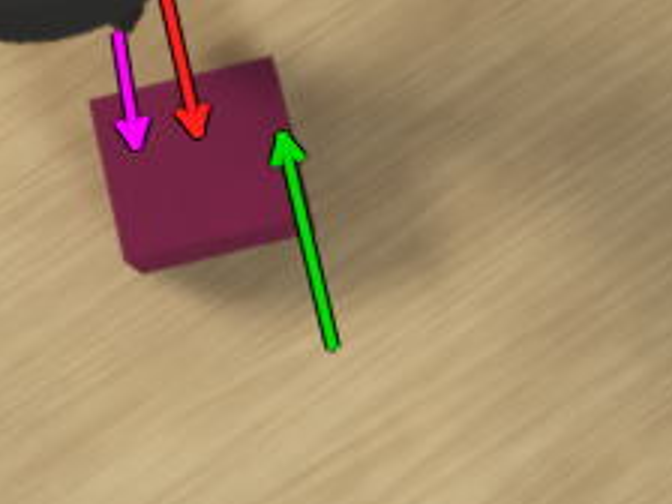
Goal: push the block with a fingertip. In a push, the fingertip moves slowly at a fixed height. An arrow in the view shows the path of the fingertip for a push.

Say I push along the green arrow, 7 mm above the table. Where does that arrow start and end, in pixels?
From [332, 345] to [282, 136]

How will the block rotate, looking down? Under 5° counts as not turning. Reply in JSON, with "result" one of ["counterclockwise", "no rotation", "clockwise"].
{"result": "counterclockwise"}
